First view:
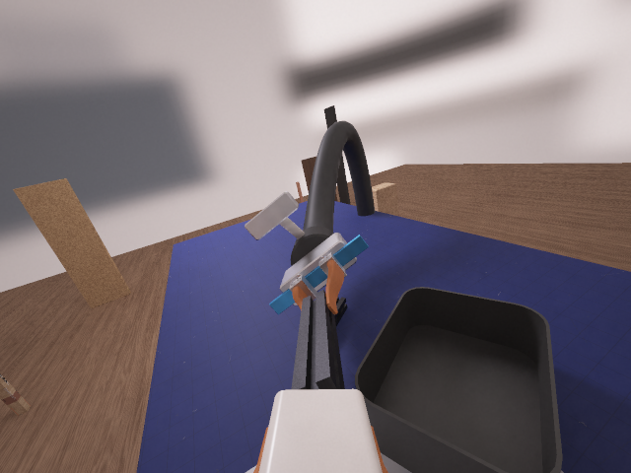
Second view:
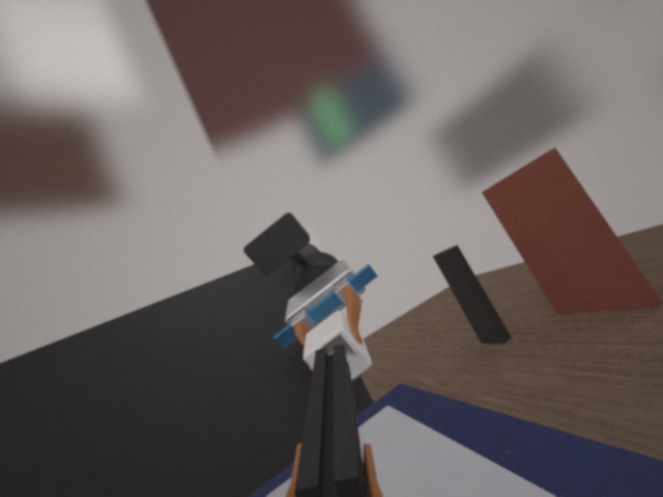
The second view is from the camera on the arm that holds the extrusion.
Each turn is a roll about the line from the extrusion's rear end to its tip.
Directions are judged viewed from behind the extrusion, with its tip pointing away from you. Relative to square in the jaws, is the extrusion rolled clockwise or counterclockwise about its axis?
Counterclockwise

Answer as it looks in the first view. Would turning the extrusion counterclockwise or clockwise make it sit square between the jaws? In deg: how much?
Counterclockwise, 13.5 degrees

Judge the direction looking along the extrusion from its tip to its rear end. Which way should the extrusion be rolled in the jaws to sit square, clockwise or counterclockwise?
Counterclockwise

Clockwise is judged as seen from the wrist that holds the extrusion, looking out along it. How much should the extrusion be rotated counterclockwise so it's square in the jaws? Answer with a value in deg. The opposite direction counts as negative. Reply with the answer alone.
-13.5
